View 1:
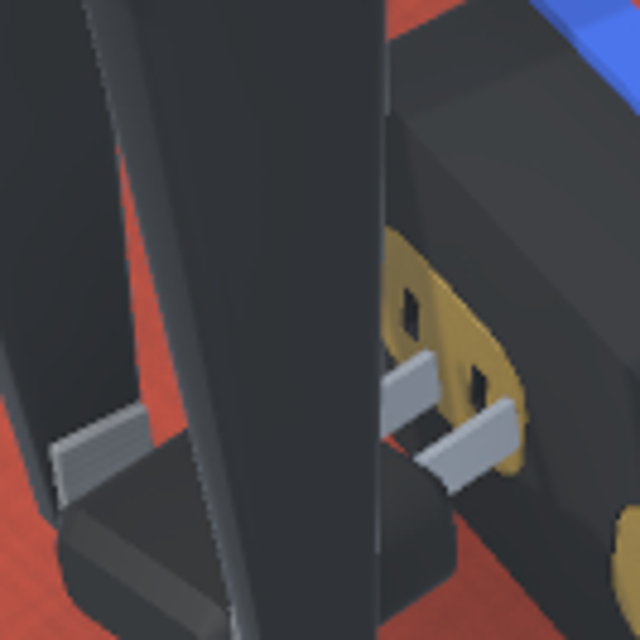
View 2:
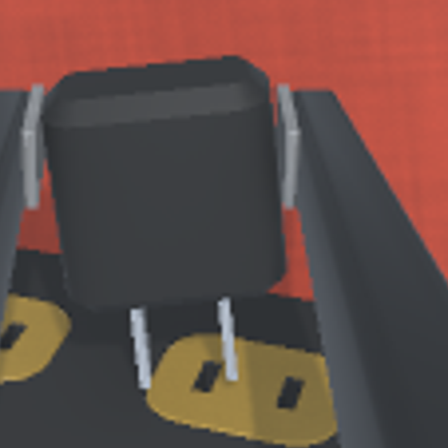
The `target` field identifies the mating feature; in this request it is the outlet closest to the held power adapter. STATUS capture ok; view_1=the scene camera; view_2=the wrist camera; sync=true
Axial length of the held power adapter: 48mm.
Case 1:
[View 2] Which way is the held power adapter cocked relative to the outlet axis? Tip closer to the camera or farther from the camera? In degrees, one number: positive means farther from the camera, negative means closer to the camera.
2

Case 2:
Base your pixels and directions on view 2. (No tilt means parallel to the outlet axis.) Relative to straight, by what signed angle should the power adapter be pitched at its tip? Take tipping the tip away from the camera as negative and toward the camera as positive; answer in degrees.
+2°

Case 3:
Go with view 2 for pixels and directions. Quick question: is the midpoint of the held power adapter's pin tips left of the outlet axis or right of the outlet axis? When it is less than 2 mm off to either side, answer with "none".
Left

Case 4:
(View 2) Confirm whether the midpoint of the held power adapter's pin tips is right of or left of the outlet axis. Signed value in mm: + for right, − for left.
-8.9

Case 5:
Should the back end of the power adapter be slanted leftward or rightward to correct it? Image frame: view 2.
It should be slanted rightward.

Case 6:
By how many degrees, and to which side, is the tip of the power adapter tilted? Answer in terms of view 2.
7° to the right

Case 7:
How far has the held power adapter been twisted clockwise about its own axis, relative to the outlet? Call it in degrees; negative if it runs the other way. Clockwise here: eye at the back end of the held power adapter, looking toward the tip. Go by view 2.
-17

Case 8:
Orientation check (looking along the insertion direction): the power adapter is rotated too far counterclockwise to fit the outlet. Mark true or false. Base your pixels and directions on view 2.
True

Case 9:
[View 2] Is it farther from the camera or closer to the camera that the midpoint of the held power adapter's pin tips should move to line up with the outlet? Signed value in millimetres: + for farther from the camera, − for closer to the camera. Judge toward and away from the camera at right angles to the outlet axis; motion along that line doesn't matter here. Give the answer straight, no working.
1.1

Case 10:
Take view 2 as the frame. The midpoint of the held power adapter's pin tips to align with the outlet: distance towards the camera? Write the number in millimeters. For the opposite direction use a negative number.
-1.1
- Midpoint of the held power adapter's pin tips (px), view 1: (475, 396)
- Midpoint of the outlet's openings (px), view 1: (444, 352)
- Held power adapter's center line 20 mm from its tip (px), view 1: (337, 488)
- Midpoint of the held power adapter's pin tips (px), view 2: (189, 373)
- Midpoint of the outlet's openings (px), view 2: (248, 384)
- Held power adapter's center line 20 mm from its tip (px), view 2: (174, 255)
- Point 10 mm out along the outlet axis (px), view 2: (251, 325)
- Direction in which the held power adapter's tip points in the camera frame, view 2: [0.11, 0.95, 0.29]
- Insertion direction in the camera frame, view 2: [-0.02, 0.96, 0.27]
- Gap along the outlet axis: 2.1 mm
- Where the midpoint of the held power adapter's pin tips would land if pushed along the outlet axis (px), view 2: (188, 385)
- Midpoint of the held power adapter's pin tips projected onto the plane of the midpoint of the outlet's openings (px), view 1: (491, 387)

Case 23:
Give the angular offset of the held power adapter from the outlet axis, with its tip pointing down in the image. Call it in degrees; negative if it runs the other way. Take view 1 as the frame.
-4
